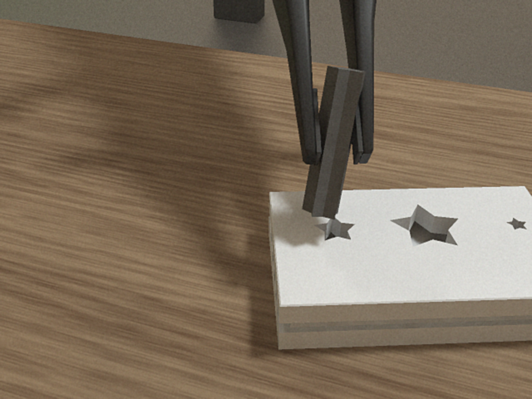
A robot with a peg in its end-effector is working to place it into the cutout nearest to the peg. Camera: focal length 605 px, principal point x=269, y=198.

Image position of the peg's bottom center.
x=320, y=213
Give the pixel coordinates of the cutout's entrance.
x=335, y=228
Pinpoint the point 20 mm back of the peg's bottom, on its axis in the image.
x=332, y=153
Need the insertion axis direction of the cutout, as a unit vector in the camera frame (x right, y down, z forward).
[-0.01, 0.81, 0.59]
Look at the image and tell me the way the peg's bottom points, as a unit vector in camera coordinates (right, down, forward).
[-0.15, 0.95, 0.28]
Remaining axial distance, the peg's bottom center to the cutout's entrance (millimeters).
9.1 mm
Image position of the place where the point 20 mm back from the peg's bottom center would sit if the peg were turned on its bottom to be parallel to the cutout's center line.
x=324, y=160
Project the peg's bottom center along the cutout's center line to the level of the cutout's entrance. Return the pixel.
x=319, y=235
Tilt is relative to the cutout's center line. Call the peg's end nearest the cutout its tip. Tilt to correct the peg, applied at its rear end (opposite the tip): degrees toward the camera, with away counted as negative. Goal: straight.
20°
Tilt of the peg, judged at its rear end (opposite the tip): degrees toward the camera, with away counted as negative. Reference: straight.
-20°
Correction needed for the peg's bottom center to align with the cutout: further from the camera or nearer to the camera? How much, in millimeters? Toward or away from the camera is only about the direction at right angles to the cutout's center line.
4.1 mm further
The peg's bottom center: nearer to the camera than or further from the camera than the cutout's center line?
Nearer
